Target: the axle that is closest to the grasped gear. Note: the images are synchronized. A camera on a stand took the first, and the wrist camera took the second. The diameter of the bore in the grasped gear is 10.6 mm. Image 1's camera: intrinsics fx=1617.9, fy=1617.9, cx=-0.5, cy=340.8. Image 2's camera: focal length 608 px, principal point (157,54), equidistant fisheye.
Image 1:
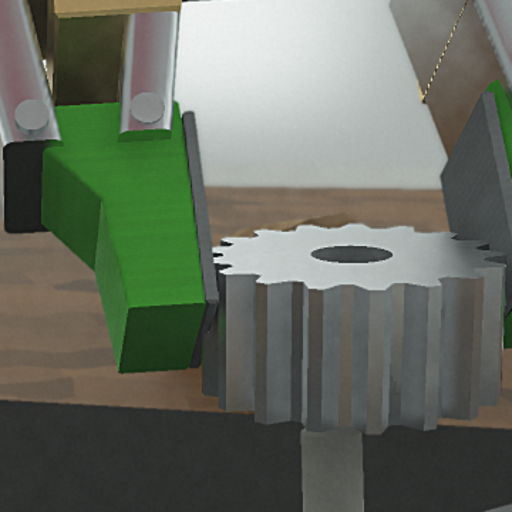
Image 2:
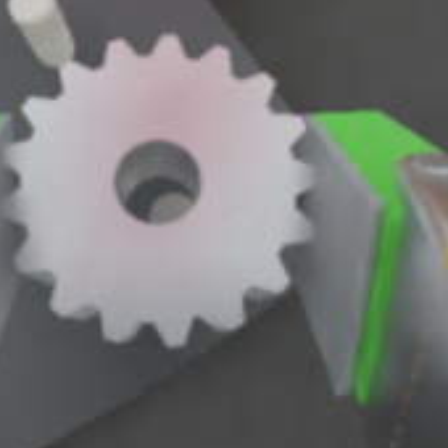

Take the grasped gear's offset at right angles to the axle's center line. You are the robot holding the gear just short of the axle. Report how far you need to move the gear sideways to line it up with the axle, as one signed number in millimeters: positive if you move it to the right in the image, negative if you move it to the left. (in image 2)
+2.3 mm
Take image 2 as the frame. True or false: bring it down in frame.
True
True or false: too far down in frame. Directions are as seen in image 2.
False
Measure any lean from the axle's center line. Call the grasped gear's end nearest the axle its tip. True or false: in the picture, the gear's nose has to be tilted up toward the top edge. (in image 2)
True
